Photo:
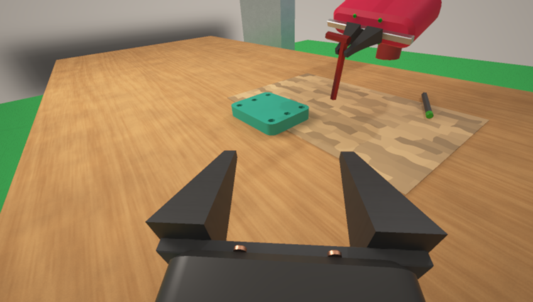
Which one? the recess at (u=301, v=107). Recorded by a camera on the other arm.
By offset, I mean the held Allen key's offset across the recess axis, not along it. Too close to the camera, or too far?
Too far.

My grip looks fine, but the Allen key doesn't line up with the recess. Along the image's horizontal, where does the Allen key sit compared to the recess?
To the right of it.

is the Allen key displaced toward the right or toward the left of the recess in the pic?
toward the right

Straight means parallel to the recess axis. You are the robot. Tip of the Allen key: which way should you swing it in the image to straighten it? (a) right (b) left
a

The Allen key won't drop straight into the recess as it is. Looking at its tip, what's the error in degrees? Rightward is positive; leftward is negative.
-4.4°

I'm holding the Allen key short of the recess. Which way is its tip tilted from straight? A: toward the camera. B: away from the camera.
B

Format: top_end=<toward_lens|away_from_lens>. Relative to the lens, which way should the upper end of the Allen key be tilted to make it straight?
top_end=away_from_lens

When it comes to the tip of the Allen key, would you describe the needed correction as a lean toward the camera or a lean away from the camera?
Toward
